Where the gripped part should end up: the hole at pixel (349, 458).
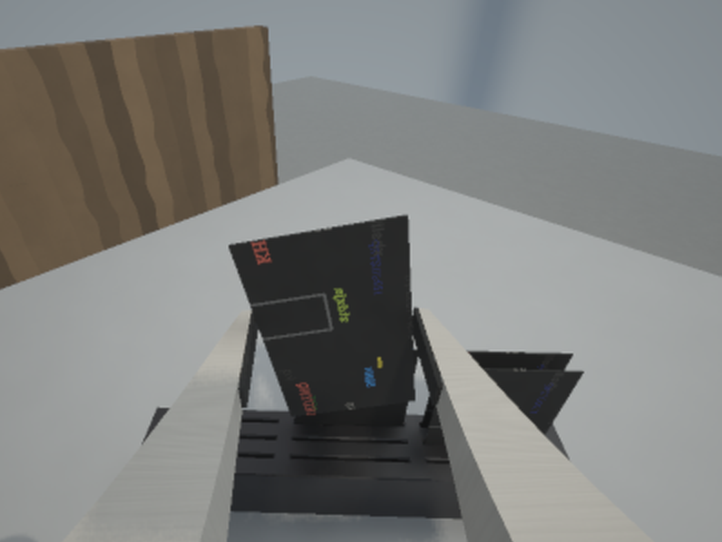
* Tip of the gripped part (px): [352, 408]
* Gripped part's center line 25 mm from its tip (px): [344, 369]
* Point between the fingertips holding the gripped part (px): [335, 317]
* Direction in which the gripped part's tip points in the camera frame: [0.17, 0.74, 0.66]
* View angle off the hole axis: 32 degrees
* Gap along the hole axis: 27.9 mm
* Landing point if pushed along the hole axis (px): [349, 445]
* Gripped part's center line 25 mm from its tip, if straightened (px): [355, 368]

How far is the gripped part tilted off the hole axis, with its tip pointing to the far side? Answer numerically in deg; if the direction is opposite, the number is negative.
+2

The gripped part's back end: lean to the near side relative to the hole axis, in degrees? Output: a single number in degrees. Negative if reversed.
+2

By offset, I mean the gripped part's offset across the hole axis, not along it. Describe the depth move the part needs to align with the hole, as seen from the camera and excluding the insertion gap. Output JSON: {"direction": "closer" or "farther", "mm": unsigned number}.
{"direction": "closer", "mm": 6.9}

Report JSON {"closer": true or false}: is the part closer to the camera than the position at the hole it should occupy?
{"closer": false}

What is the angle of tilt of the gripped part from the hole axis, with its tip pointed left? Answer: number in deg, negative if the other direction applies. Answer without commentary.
-10

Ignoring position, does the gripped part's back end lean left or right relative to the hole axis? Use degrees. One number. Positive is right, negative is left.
-10

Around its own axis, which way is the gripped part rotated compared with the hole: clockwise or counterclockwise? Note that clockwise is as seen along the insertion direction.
Counterclockwise

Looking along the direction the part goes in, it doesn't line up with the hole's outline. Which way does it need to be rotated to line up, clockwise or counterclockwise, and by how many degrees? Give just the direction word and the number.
clockwise 3
